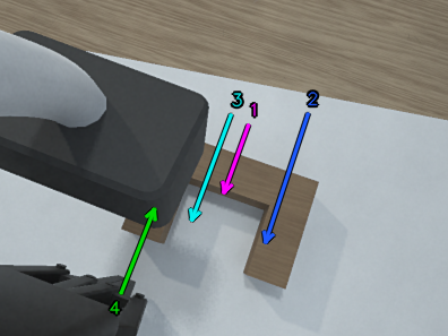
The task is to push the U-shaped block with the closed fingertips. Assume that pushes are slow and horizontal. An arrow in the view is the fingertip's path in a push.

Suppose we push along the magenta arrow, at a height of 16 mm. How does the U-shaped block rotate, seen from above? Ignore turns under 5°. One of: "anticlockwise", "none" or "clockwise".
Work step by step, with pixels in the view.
The push goes from [248, 125] to [224, 192].
In the view, it goes mostly down.
The center of mass is at [224, 198].
The push's line passes through the center of mass.
Pushing down, through the center of mass, slides it with almost no turn.
Answer: none
